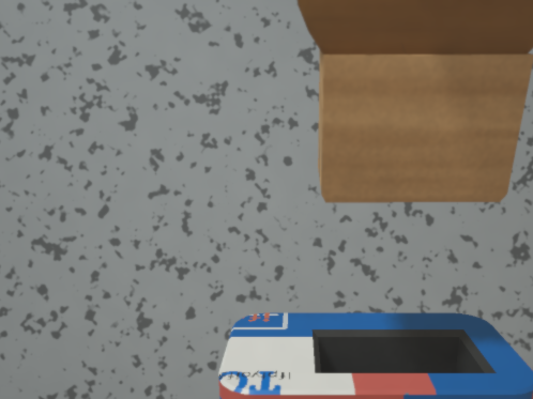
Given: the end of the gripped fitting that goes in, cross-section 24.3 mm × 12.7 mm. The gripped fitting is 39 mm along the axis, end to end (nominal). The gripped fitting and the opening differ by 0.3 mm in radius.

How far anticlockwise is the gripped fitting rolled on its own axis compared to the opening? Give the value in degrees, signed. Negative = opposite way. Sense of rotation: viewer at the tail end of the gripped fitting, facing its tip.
0

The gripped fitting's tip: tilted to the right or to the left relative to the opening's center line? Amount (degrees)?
Left, 2 degrees

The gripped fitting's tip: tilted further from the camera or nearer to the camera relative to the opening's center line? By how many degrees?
Further, 10 degrees

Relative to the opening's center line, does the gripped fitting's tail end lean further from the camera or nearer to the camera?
Nearer

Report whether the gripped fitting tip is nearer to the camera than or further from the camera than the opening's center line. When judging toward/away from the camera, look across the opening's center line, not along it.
Nearer

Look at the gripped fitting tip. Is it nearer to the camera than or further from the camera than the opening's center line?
Nearer
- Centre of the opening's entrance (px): (396, 349)
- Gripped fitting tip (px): (404, 187)
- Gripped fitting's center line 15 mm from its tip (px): (414, 77)
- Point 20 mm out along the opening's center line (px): (403, 229)
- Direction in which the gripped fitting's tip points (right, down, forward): [0.00, 0.89, 0.45]
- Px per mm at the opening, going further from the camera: 2.8
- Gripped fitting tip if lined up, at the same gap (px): (406, 186)
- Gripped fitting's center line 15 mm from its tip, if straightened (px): (411, 76)
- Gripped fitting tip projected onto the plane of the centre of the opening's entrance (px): (393, 354)
